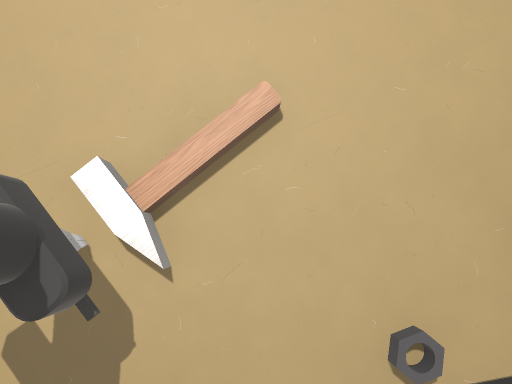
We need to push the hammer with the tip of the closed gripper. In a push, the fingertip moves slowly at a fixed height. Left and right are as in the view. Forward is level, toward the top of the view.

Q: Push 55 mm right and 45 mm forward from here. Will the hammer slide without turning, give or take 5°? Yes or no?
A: Yes
